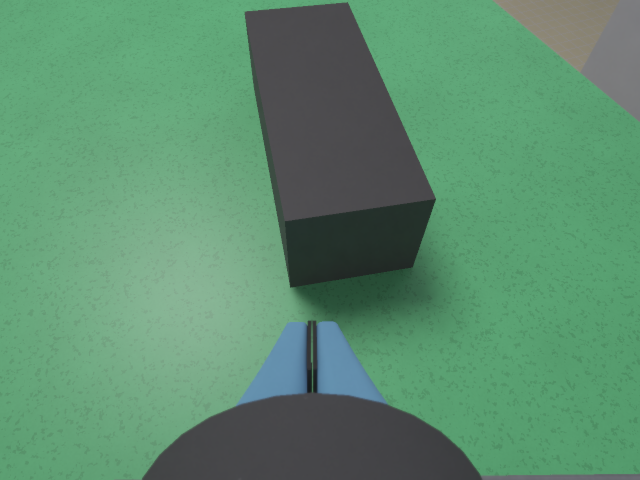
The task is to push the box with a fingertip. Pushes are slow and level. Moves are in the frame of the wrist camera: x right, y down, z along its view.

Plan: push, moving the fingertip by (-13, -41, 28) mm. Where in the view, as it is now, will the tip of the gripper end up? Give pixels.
(277, 208)

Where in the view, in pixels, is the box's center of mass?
(322, 129)

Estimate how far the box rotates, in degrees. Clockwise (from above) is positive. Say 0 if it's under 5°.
7

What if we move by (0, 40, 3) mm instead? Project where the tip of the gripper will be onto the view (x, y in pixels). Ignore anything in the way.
(312, 459)

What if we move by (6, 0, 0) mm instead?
(330, 334)

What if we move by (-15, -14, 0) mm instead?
(262, 287)

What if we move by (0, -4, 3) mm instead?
(312, 319)

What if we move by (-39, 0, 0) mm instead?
(186, 334)
